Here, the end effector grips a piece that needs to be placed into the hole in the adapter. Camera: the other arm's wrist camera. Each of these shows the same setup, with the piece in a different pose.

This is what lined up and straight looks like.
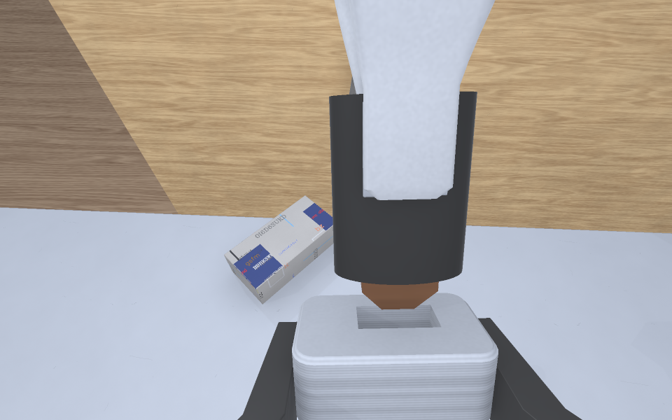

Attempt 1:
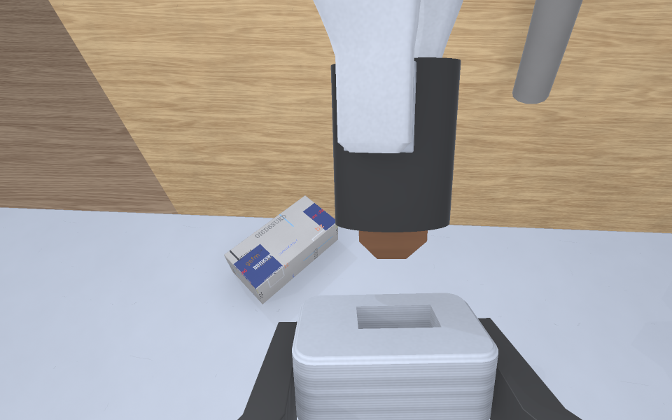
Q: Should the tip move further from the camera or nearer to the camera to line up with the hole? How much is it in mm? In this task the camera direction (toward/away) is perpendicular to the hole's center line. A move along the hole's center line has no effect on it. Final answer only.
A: nearer, 11 mm
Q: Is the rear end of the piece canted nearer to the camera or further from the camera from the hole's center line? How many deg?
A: 0°
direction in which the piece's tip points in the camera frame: [0.03, 0.96, 0.27]
